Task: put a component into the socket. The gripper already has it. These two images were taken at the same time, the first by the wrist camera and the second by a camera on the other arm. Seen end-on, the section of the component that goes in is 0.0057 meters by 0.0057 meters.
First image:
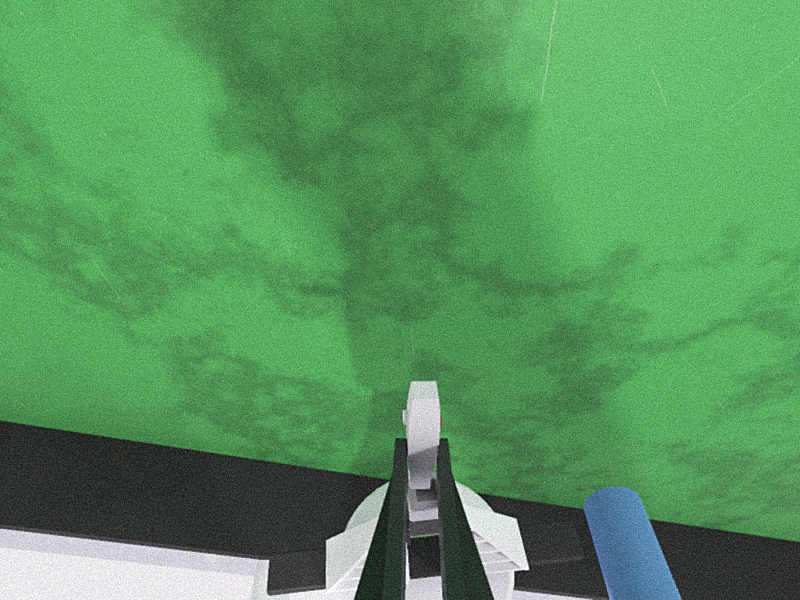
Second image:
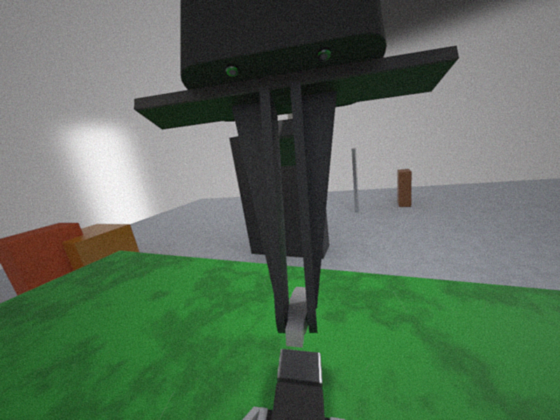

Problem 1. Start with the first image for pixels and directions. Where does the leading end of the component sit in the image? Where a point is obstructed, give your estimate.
[419, 480]
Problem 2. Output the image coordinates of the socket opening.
[426, 489]
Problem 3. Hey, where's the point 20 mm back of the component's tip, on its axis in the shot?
[422, 433]
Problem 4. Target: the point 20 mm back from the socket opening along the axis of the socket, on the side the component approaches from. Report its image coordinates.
[427, 461]
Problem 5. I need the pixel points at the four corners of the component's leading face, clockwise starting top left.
[408, 472], [428, 471], [429, 489], [409, 489]
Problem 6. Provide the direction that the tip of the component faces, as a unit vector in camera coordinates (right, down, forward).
[-0.02, 0.83, 0.56]
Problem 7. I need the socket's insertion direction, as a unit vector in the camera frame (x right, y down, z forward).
[0.03, 0.68, 0.73]
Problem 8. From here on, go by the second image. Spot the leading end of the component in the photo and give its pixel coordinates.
[294, 338]
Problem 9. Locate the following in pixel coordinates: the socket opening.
[300, 364]
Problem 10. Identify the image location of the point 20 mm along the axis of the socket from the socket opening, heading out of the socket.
[301, 314]
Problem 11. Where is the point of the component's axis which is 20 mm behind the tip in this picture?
[299, 309]
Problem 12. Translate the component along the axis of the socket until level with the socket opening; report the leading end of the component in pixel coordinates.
[292, 362]
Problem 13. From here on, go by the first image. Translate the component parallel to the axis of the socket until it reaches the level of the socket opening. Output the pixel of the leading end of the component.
[419, 491]
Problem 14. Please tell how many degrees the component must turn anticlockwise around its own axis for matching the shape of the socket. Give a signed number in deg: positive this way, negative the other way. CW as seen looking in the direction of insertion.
2.8
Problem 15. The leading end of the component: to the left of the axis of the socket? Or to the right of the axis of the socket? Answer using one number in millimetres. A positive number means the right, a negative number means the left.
-2.2
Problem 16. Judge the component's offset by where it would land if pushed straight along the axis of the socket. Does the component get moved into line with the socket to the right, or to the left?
right
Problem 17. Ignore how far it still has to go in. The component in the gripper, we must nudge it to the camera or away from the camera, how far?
Away from the camera, 0.7 mm.
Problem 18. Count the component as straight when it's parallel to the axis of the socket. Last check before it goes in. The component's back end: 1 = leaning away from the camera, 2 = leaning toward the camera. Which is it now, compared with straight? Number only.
1
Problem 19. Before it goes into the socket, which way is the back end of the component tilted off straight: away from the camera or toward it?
The back end is tilted 13.4° away from the camera.
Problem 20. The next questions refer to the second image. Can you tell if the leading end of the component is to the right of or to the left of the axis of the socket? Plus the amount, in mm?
2.2 mm left
